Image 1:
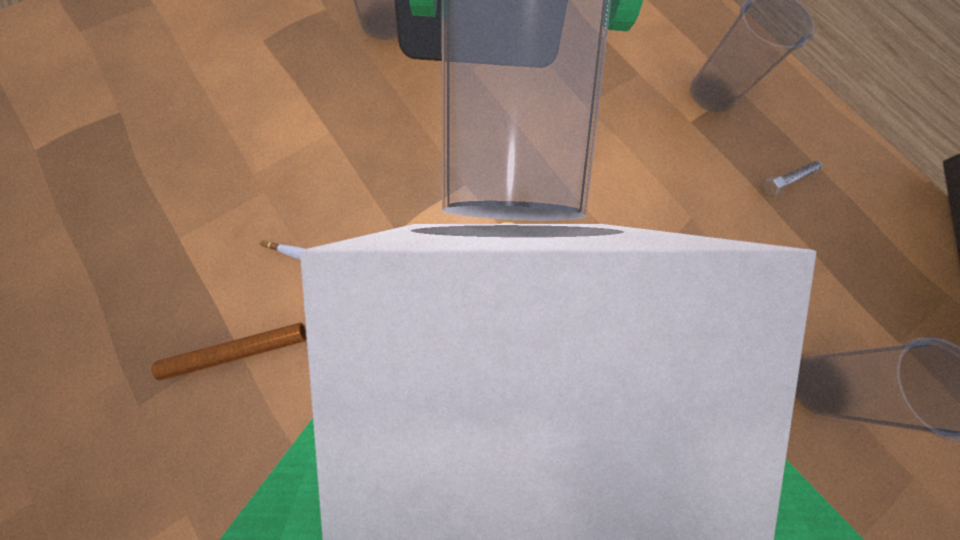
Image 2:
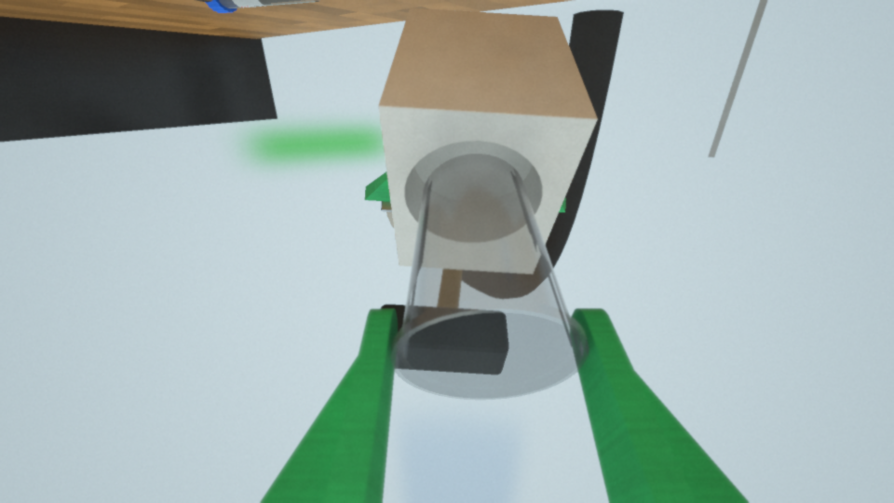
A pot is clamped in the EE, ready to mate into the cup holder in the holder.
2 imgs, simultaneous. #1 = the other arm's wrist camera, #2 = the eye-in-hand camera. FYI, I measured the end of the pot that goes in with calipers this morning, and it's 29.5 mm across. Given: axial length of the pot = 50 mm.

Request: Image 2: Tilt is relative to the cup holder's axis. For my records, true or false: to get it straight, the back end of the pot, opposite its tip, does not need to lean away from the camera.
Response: False

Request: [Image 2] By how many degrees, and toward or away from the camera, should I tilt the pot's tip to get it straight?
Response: 5 degrees, toward the camera.

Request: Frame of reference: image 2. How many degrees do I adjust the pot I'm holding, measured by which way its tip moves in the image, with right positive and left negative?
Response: 3°

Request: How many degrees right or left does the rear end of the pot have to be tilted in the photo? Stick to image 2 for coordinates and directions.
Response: 3° left.

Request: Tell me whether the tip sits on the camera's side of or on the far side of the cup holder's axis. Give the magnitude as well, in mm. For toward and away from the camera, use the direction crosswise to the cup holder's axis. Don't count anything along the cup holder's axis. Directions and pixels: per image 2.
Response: camera's side, 3 mm

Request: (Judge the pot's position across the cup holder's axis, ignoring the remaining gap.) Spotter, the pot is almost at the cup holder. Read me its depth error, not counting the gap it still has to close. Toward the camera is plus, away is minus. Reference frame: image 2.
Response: +3 mm

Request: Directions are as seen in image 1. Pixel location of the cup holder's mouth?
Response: [514, 229]

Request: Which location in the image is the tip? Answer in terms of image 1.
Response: [513, 214]

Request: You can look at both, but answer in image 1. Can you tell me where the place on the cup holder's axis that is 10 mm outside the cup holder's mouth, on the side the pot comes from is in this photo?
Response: [515, 178]

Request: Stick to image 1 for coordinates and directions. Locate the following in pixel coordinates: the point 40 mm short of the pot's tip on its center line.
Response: [524, 14]

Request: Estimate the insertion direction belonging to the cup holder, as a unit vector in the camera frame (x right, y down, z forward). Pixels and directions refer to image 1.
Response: [0.00, 0.99, 0.16]

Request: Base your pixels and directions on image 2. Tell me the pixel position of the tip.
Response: [473, 198]

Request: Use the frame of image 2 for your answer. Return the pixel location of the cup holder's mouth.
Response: [472, 199]

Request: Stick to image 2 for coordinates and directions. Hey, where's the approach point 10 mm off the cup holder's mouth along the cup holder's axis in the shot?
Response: [472, 224]

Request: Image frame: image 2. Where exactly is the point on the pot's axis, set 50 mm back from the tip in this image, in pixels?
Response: [487, 362]

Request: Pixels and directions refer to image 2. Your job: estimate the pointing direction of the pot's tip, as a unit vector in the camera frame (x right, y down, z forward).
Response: [0.00, -0.73, 0.69]

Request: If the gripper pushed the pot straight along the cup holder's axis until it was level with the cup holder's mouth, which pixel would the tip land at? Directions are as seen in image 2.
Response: [473, 191]

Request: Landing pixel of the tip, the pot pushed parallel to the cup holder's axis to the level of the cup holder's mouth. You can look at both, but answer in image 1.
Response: [512, 228]
